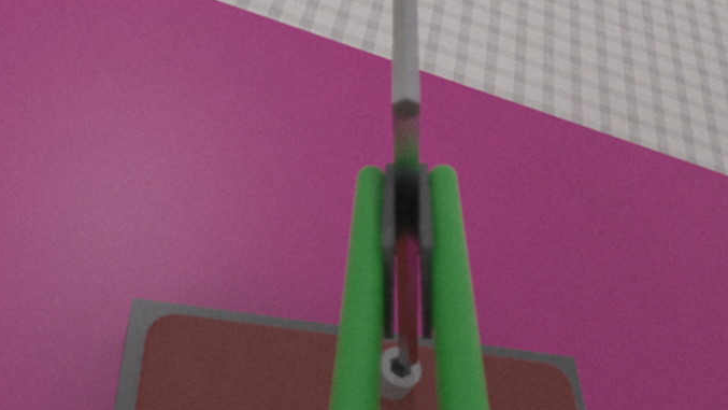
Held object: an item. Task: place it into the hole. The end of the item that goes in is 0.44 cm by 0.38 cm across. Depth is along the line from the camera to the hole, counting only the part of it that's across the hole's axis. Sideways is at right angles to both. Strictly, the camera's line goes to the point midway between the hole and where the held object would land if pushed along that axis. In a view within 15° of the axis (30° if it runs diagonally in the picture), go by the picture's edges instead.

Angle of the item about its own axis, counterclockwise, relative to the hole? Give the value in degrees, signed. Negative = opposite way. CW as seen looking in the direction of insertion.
-3.8
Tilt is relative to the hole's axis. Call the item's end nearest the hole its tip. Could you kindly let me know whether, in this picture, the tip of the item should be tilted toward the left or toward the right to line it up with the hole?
The tip should be tilted toward the left.
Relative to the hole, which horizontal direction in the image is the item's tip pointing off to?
Right
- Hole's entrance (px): (400, 366)
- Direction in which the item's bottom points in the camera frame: [0.07, 0.64, 0.76]
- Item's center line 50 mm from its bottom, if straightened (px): (515, 219)
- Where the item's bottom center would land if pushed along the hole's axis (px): (403, 364)
